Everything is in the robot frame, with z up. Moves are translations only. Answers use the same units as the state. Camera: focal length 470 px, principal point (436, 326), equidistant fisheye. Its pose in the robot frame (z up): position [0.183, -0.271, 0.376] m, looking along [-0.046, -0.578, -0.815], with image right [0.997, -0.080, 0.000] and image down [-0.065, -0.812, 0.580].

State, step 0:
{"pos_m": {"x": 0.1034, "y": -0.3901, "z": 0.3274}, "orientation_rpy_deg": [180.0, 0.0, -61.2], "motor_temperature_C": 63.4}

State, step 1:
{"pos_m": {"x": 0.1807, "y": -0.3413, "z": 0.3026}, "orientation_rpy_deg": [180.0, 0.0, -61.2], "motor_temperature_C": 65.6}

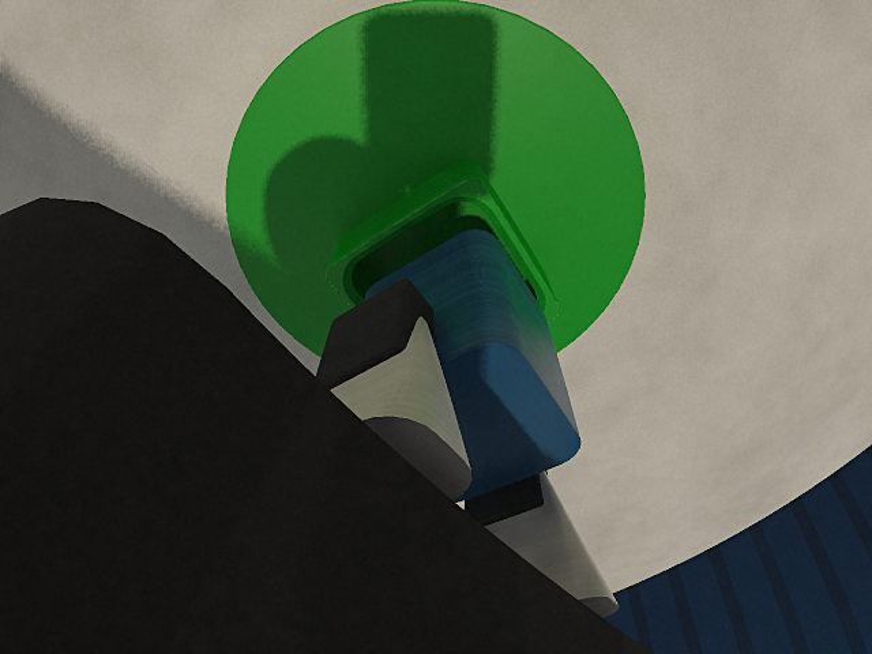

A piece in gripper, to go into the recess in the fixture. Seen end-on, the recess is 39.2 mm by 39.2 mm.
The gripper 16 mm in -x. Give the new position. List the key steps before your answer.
Now at {"x": 0.1807, "y": -0.3413, "z": 0.3026}
Move by {"x": -0.0160, "y": 0.0000, "z": 0.0000}
x: 0.1807 - 0.0160 = 0.1647
y: -0.3413 + 0.0000 = -0.3413
z: 0.3026 + 0.0000 = 0.3026
=> {"x": 0.1647, "y": -0.3413, "z": 0.3026}
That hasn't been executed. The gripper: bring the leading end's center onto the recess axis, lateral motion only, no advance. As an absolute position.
{"x": 0.1779, "y": -0.3362, "z": 0.3026}
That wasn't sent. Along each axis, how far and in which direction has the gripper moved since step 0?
{"x": 0.0773, "y": 0.0488, "z": -0.0248}
